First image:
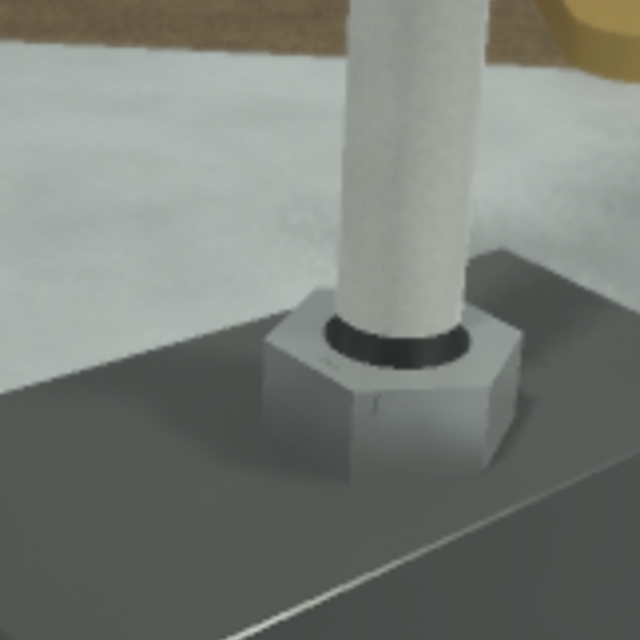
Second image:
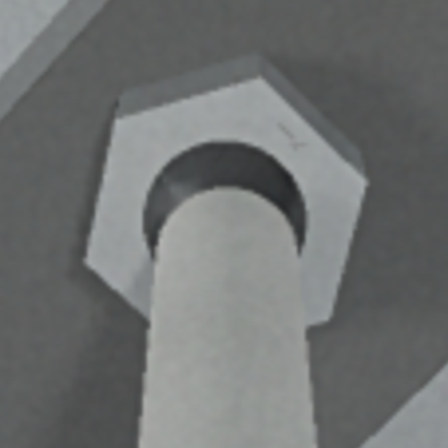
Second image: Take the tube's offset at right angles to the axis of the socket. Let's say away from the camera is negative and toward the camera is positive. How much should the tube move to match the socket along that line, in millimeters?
+2.7 mm
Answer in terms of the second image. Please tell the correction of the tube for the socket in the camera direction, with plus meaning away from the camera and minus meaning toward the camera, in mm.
-2.7 mm
